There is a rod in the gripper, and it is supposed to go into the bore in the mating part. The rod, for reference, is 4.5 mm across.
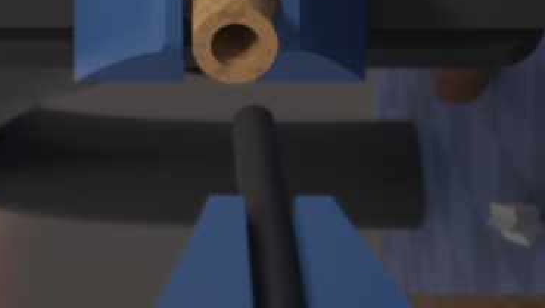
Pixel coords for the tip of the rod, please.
(253,123)

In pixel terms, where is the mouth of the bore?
(235,45)

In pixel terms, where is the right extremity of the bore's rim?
(260,43)

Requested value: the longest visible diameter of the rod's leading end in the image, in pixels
42 px

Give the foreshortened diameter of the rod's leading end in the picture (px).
37 px

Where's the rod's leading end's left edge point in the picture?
(232,125)

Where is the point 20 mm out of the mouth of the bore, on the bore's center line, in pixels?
(244,137)

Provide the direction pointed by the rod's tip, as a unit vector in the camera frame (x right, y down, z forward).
[0.01, -0.33, 0.95]

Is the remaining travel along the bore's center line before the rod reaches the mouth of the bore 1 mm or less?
no

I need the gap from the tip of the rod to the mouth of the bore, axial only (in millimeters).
15.3 mm

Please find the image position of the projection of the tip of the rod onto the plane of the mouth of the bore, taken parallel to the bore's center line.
(245,55)

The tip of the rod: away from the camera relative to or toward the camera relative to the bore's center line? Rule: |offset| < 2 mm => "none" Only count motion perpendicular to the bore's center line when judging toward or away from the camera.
none

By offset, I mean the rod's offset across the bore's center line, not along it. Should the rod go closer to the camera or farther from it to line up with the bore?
Closer
